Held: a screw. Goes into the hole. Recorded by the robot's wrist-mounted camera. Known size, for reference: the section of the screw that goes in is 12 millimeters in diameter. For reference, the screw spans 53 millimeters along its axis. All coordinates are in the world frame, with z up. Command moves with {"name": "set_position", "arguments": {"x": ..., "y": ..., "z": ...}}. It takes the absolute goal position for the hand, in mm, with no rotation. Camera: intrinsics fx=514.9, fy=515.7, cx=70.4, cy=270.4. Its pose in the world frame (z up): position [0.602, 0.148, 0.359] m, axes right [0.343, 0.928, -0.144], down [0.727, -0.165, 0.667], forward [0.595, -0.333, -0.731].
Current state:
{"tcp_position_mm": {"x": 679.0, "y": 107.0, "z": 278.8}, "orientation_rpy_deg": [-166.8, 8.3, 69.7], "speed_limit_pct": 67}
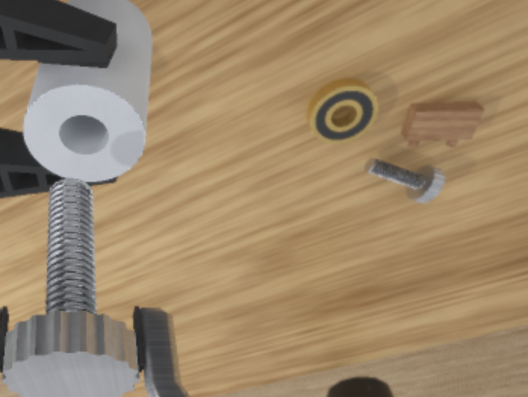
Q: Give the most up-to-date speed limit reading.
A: 67%

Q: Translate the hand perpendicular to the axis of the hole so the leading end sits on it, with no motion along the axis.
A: {"name": "set_position", "arguments": {"x": 671.6, "y": 112.0, "z": 280.8}}
